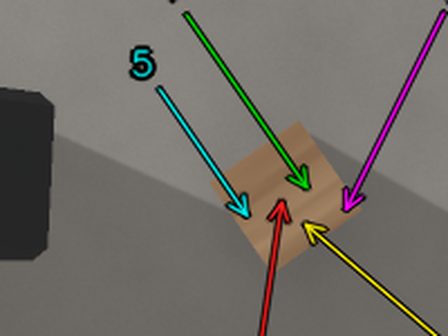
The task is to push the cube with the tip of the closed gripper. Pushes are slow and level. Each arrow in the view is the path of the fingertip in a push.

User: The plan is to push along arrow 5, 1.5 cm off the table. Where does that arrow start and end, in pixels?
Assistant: From (159, 88) to (246, 215)

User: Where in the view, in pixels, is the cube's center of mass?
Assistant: (285, 197)

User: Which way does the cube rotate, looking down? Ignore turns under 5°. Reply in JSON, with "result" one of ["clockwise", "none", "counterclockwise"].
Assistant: {"result": "counterclockwise"}
